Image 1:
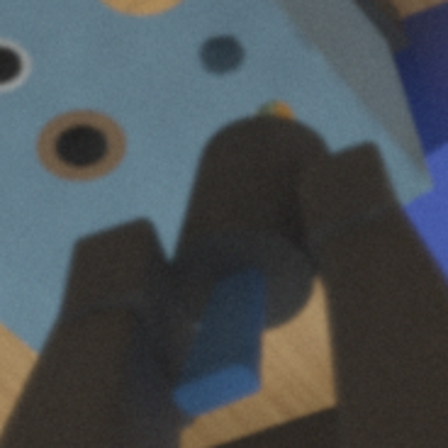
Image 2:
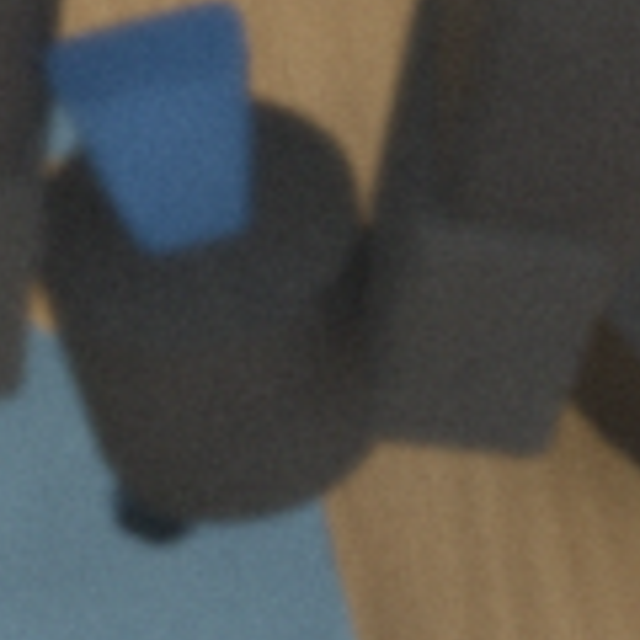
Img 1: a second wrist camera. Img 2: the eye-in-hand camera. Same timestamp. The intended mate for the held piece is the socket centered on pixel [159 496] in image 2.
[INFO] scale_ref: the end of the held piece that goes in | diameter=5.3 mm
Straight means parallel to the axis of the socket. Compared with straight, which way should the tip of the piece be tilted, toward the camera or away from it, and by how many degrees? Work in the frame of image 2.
Away from the camera, 2°

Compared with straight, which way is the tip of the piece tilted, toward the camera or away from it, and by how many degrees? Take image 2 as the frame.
Toward the camera, 2°

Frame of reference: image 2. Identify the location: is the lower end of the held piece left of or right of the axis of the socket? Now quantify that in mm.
Right, 5.3 mm

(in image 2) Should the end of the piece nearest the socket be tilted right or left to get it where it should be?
left

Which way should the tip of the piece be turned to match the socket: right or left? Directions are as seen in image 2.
Left

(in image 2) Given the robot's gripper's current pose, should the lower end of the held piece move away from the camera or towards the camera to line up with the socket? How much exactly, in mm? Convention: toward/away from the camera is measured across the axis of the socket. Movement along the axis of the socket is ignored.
Away, 1.7 mm

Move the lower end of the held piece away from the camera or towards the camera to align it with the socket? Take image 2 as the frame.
Away
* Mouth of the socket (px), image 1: x=221, y=55
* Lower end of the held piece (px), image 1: x=276, y=112
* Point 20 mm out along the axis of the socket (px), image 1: x=237, y=158
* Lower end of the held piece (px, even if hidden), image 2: x=263, y=484
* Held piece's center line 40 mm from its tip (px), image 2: x=155, y=80
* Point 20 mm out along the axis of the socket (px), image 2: x=192, y=363
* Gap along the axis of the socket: 10.8 mm
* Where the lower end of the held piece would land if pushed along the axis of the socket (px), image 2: x=241, y=550
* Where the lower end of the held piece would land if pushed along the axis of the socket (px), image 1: x=266, y=58

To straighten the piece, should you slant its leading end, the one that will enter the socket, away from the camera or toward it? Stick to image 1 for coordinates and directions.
toward

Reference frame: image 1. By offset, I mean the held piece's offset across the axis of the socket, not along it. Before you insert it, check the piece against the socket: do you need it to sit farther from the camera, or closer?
Closer

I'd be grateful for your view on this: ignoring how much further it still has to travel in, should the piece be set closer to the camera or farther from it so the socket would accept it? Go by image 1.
closer
